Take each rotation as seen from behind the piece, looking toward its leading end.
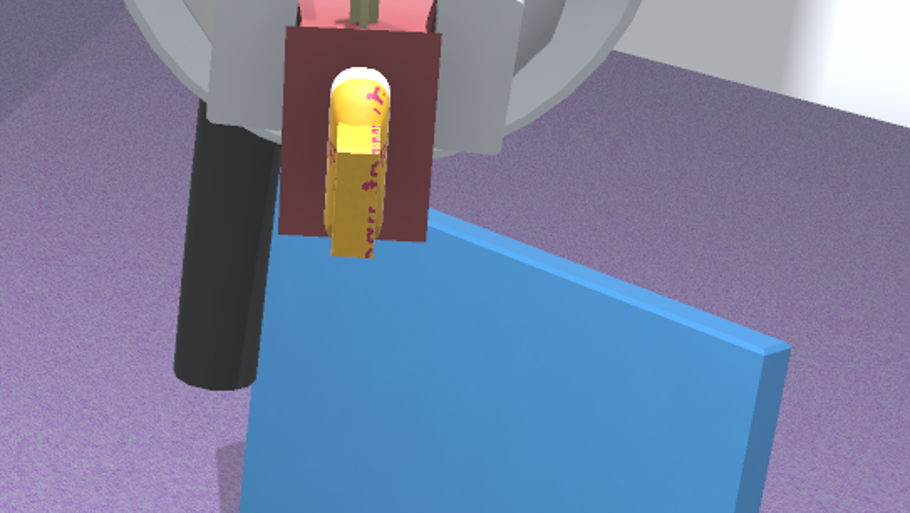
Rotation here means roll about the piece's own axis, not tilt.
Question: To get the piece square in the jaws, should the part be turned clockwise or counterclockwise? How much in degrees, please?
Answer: 3.3° counterclockwise

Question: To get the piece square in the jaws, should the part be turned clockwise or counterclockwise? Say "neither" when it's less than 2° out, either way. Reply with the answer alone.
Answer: Counterclockwise
